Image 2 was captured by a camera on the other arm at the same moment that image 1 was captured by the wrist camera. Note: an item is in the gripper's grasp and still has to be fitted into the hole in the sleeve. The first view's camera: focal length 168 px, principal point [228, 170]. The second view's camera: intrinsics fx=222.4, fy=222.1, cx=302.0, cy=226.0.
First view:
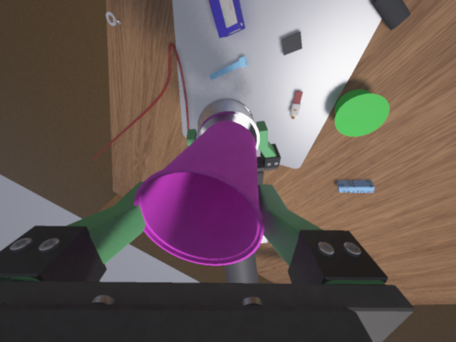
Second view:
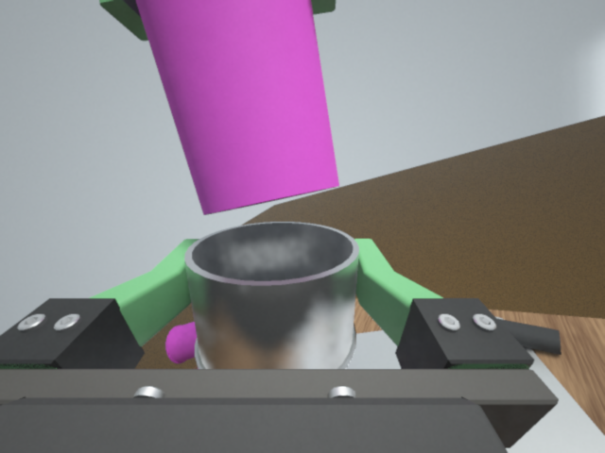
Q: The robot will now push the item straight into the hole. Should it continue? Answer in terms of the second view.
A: Not yet. Swing the item's back end 11° right and 10° towards the camera, pivoting on its tip. Then push it straight in.
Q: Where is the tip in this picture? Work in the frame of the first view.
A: [228, 148]
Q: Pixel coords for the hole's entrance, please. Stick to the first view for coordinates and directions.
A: [228, 142]
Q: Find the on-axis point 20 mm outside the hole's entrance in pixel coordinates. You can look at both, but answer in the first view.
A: [229, 154]
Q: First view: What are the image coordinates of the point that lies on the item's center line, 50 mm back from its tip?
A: [215, 179]
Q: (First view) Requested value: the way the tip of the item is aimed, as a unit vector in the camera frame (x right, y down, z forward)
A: [0.16, -0.50, 0.85]
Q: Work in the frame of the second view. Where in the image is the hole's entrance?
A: [275, 242]
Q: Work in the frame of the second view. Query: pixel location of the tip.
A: [273, 200]
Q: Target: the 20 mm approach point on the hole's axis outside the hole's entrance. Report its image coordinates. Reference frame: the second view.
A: [273, 188]
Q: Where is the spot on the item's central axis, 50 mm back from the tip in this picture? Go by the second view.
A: [239, 54]
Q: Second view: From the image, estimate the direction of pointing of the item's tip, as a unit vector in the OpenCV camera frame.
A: [0.21, 0.97, 0.13]
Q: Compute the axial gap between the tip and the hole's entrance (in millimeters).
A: 15.4 mm
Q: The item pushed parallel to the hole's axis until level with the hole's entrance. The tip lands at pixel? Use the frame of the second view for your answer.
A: [275, 240]
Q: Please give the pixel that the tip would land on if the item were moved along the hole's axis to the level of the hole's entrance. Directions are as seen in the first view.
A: [227, 140]
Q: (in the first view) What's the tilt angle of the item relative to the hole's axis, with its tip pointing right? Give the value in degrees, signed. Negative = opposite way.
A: +12
